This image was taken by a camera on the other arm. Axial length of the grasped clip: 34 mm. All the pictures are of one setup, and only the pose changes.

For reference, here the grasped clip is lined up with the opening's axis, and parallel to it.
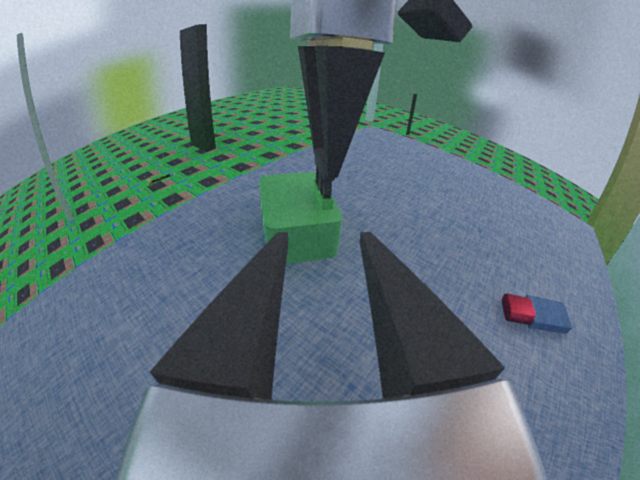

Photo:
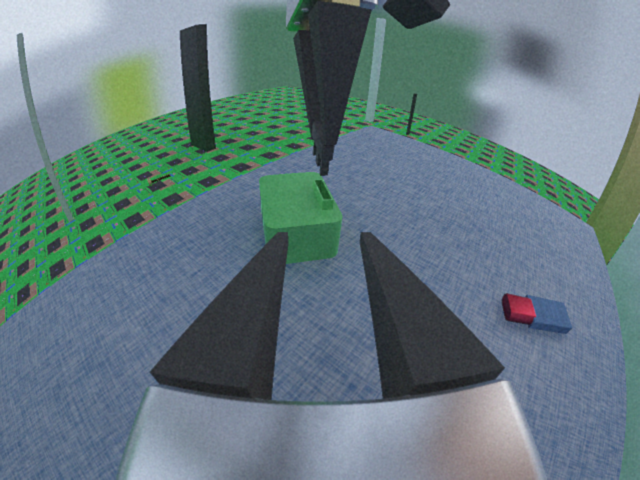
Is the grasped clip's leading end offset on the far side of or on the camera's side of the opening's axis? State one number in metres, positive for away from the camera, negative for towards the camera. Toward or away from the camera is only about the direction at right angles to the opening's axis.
0.004
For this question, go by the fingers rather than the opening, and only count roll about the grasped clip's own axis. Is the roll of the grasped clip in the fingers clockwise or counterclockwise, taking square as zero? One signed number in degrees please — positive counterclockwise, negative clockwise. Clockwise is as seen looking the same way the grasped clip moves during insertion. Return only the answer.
-0.9
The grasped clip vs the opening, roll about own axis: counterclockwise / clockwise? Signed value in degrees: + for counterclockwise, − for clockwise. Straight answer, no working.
0.0
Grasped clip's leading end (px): (319, 164)
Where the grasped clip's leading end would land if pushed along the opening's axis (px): (318, 186)
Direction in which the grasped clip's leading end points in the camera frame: [-0.08, 0.56, 0.82]

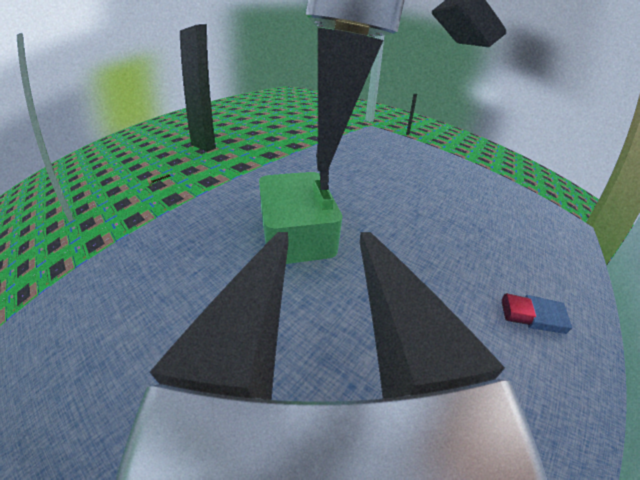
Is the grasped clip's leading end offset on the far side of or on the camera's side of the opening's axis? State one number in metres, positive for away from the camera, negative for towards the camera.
-0.005
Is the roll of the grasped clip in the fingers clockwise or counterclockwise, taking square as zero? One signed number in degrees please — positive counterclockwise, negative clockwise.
0.7
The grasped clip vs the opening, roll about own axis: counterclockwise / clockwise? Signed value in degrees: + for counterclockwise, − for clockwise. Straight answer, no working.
-15.5
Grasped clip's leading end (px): (325, 181)
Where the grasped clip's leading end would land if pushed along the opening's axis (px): (324, 191)
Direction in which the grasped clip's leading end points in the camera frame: [0.07, 0.77, 0.63]

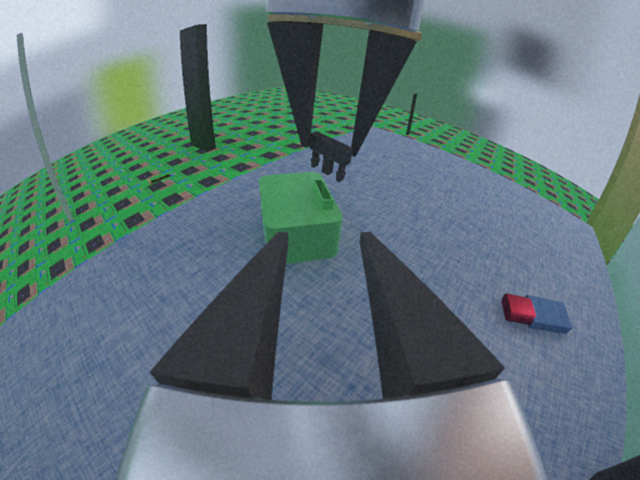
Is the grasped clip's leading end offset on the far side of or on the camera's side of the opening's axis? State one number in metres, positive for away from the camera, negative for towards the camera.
-0.002
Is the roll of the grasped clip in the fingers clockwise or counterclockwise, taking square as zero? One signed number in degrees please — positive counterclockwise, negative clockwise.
-27.7
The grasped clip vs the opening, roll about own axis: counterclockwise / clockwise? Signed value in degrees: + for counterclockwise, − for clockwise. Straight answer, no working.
36.1
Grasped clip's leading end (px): (327, 172)
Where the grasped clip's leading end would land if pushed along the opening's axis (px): (325, 190)
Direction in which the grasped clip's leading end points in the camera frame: [-0.08, 0.63, 0.78]

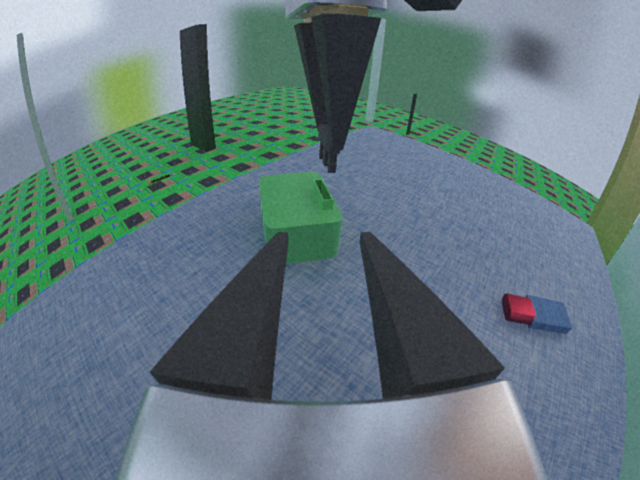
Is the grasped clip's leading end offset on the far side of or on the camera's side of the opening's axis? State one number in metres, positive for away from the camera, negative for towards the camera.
0.006
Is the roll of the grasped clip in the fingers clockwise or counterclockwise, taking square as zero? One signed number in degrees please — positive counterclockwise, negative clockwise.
0.0
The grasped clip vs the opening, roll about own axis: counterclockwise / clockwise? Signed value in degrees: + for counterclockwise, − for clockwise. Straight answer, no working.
0.8
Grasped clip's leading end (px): (326, 165)
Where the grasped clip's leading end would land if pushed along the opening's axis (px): (325, 186)
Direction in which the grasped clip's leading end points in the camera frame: [-0.05, 0.75, 0.66]

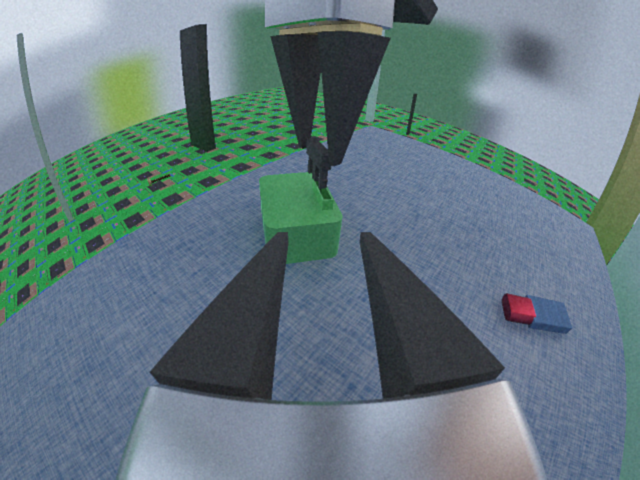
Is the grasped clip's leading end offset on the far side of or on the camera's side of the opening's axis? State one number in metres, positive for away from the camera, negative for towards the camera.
-0.002
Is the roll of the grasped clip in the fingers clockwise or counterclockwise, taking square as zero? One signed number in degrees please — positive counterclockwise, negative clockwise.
-14.7
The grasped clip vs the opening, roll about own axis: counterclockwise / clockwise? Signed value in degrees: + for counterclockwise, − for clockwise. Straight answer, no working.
6.6
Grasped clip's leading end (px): (316, 179)
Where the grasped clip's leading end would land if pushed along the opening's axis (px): (316, 189)
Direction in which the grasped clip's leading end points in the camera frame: [-0.06, 0.74, 0.67]

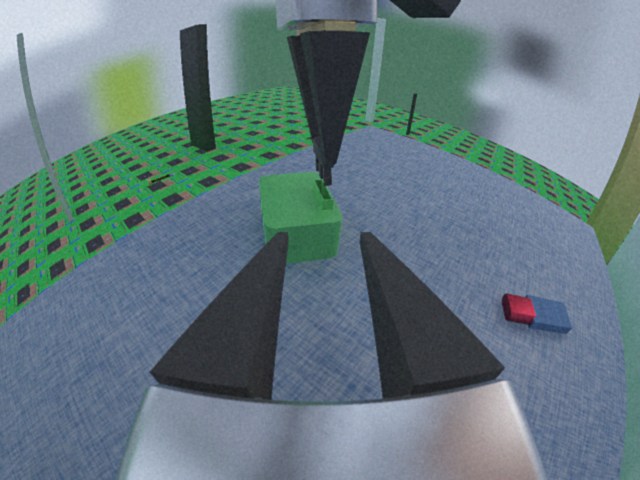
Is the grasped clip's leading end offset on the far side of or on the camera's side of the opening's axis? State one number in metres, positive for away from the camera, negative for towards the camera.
0.003
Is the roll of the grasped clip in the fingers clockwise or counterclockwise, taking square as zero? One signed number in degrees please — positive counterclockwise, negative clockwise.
0.0
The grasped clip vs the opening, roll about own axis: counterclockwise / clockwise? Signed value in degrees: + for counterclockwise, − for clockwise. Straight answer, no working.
0.0
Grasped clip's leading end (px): (323, 177)
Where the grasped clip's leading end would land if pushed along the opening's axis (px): (322, 187)
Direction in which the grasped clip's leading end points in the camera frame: [0.03, 0.74, 0.68]

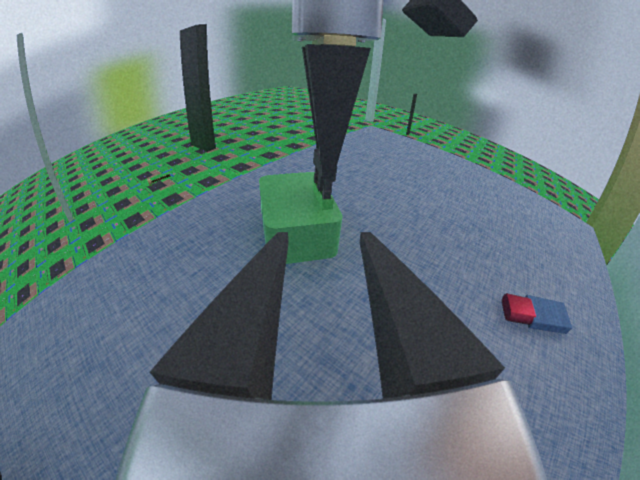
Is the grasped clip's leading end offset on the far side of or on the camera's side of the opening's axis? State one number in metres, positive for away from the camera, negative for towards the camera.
-0.002
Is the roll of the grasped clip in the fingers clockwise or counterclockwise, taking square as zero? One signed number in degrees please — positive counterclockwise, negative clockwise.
11.4
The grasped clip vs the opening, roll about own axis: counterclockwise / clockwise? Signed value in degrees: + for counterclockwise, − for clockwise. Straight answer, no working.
3.0
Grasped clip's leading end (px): (321, 189)
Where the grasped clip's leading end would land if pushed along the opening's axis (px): (321, 190)
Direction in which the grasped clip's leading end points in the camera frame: [-0.08, 0.74, 0.66]
